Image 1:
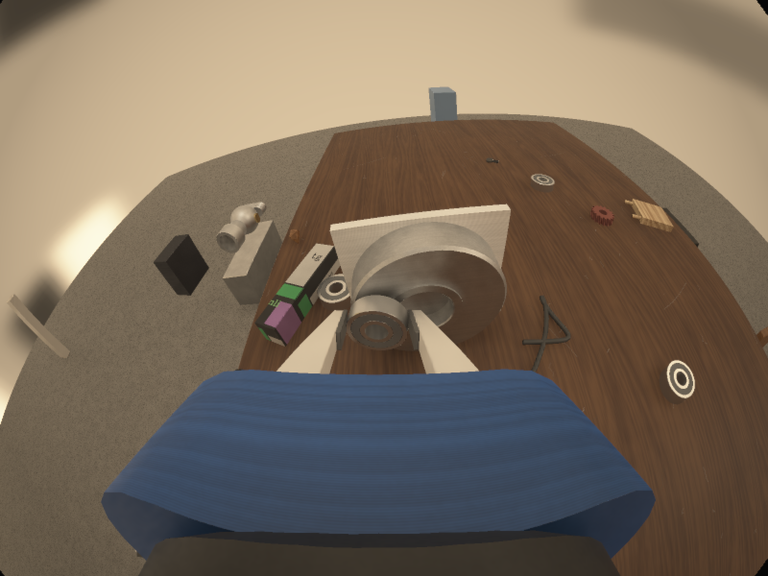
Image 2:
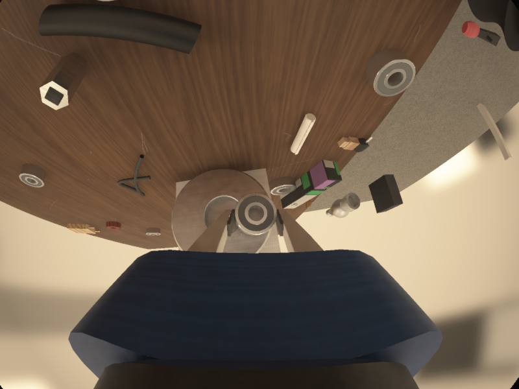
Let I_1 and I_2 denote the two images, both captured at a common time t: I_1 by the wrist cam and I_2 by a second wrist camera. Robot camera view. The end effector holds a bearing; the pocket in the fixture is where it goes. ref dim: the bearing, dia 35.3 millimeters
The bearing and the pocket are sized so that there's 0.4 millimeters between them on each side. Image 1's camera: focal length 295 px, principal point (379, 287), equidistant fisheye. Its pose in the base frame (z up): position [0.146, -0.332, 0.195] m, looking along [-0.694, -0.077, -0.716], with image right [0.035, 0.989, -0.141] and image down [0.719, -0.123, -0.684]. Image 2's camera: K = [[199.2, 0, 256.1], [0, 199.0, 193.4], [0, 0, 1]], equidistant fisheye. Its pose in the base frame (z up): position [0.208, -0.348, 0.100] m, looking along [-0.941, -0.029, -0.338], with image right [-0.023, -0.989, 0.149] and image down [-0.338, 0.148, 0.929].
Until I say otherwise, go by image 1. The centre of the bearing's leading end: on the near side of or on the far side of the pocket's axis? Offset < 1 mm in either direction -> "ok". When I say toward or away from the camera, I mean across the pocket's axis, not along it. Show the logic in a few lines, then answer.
Image 1: leading end at (378, 316), pocket at (425, 312)
Image 2: leading end at (254, 215), pocket at (223, 214)
Let g be the gap along the axis, d the offset away from image 1's camera, and s the offset to the right in image 1
s ≈ -27.9 mm
In image 1 it looks -2.4 mm out along the axis: 0.79 g + 0.61 d + 0.06 s = -2.4
In image 2 it looks -17.0 mm out along the axis: 0.3 g + 0.82 d + 0.49 s = -17.0
Solving: g = 3.1 mm, d = -5.2 mm
Answer: Near side

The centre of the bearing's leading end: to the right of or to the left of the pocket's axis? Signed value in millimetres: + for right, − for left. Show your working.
Leading end at (378, 316), pocket at (425, 312)
Gap along the axis ≈ 3.0 mm
Pushed straight in, it lands at (378, 312)
Its miss has a component of 46.2 px left
Scale that way ≈ 1.65 px/mm
Offset = 46.2 / 1.65 = 28.0 mm
Answer: -28.0

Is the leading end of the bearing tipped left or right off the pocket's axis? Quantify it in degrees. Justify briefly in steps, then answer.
Leading end at (378, 316)
10 mm back along its center line: (376, 329)
If it were straight, that would be at (379, 330)
The difference has a component of 2.4 px left
At about 1.74 px/mm, that's 2.4 / 1.74 = 1.4 mm
Its back end leans asin(1.4 / 10) = 8° that way, so its leading end points right
Answer: 8° right

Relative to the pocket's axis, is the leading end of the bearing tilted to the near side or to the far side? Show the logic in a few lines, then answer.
Leading end at (378, 316)
10 mm back along its center line: (376, 329)
If it were straight, that would be at (379, 330)
The difference has a component of 0.9 px to the near side
At about 1.03 px/mm, that's 0.9 / 1.03 = 0.9 mm
Its back end leans asin(0.9 / 10) = 5° that way, so its leading end points to the far side
Answer: Far side
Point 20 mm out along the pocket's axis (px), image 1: (429, 340)
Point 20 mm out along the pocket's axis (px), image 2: (218, 209)
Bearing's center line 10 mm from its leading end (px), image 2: (255, 213)
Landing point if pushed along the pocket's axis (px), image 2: (254, 216)
